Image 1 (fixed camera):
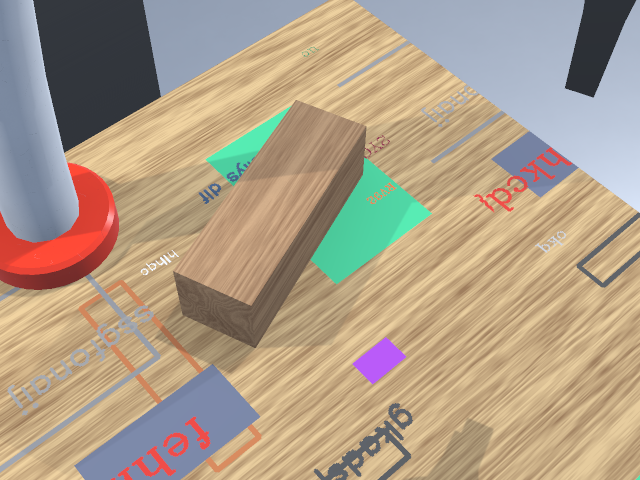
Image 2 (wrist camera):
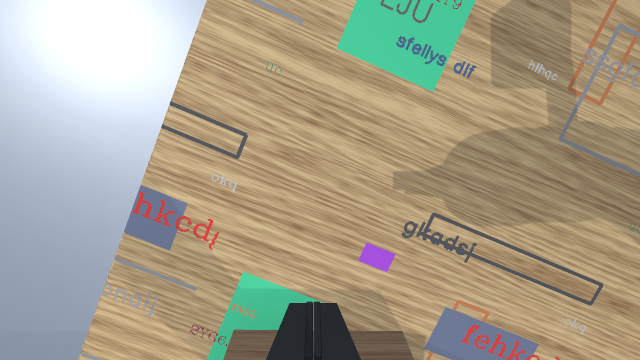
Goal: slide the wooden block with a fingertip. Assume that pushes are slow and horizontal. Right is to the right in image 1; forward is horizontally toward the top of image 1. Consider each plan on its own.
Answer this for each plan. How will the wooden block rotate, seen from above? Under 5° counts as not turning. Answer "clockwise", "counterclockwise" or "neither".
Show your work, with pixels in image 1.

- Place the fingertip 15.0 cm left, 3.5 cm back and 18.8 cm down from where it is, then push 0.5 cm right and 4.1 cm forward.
Center of mass: (276, 218)
Path: (252, 363) to (263, 303)
Looking along the push, its line passes 0.1 cm right of the center of mass.
That leaves almost no lever to turn it.
Answer: neither

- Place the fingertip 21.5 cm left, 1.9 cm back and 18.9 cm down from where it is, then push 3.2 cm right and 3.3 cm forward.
Center of mass: (276, 218)
Path: (139, 338) to (199, 291)
Looking along the push, its line passes 0.1 cm right of the center of mass.
That leaves almost no lever to turn it.
Answer: neither

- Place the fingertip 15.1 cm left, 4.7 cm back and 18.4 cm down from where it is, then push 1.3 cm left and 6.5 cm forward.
Center of mass: (276, 218)
Path: (247, 378) to (231, 280)
Looking along the push, its line passes 3.4 cm left of the center of mass.
Pushing on the left turns it clockwise.
Answer: clockwise
